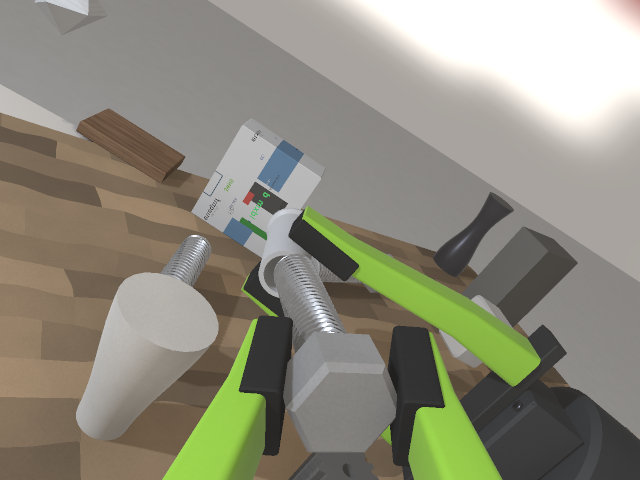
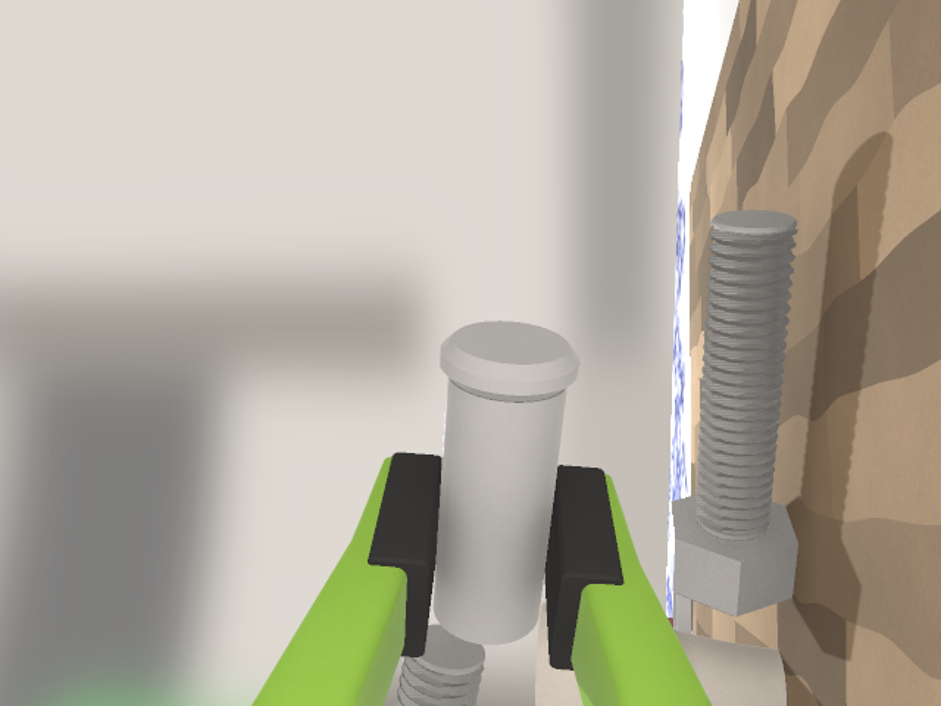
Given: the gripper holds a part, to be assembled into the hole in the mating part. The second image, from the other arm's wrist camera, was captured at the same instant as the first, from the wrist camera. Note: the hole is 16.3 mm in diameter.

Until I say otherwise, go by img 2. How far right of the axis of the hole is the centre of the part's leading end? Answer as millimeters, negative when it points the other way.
-7

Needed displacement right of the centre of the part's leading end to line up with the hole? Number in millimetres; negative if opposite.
7

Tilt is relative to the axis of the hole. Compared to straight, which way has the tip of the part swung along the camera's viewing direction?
Away from the camera

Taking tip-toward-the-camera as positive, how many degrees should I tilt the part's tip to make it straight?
9 degrees

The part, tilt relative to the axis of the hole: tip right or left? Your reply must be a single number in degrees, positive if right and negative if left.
7

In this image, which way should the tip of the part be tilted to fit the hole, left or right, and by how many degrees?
Left, 7 degrees
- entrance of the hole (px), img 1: (284, 274)
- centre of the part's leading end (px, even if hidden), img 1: (294, 272)
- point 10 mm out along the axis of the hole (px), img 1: (282, 285)
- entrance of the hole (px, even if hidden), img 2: (486, 607)
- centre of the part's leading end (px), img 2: (447, 646)
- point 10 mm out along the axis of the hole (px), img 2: (482, 648)
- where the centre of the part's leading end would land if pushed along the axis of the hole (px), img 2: (450, 604)
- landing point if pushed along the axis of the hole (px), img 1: (295, 262)
